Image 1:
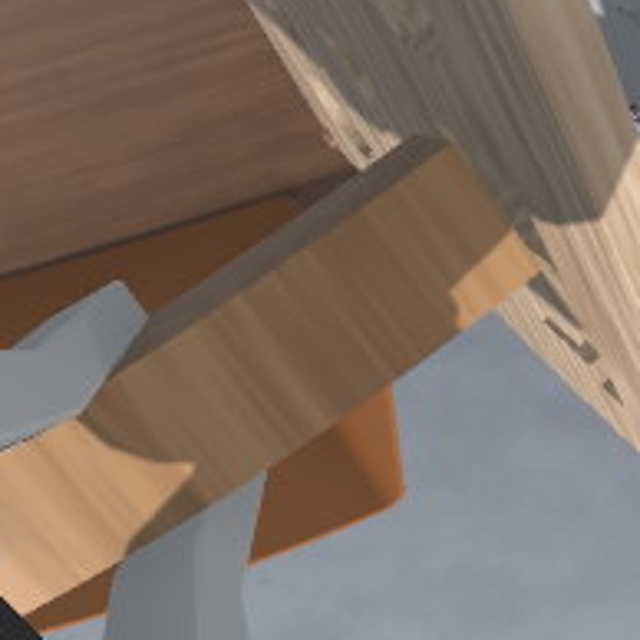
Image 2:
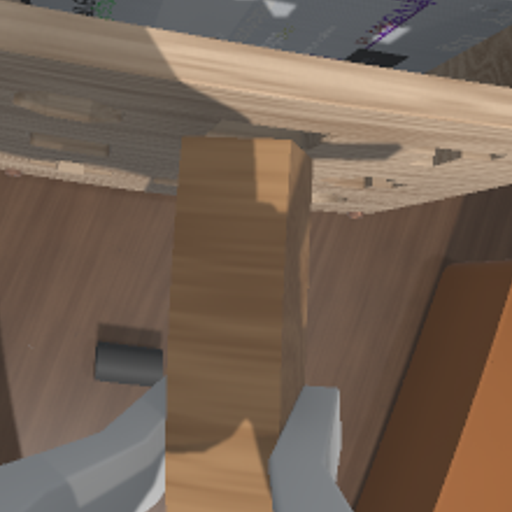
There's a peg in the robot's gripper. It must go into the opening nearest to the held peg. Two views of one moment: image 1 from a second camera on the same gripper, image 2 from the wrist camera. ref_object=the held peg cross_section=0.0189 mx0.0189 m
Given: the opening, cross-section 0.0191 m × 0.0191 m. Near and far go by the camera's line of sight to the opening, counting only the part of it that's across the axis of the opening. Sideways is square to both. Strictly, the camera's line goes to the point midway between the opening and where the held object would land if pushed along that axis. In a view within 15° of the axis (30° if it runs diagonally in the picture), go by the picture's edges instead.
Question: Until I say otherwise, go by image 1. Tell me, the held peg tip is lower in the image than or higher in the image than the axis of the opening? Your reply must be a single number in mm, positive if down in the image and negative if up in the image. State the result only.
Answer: -1.8

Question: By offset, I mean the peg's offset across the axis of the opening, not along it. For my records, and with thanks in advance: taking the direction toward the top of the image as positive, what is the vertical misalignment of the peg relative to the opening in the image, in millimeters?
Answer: +1.8 mm

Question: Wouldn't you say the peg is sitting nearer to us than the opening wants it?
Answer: Yes

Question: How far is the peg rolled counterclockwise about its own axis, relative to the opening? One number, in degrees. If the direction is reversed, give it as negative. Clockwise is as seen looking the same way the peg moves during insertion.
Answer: 29

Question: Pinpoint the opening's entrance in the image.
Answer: [495, 199]

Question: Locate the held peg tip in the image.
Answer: [474, 198]

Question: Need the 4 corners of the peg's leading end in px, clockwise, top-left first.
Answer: [413, 133], [452, 142], [542, 268], [493, 244]

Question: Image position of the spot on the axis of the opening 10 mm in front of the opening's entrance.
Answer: [432, 248]

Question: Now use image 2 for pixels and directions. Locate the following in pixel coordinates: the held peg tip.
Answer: [250, 148]

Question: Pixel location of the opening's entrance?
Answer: [265, 138]

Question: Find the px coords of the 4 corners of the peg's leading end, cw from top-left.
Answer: [182, 135], [291, 139], [313, 160], [217, 156]

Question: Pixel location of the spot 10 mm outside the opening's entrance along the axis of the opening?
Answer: [261, 193]

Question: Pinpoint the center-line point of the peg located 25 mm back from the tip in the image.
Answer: [242, 291]

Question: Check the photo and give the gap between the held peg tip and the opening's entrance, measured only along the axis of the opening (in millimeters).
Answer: 2.3

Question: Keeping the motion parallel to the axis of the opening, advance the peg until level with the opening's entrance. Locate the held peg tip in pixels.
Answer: [251, 136]

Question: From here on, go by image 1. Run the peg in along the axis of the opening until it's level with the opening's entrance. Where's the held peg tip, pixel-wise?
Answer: [488, 187]
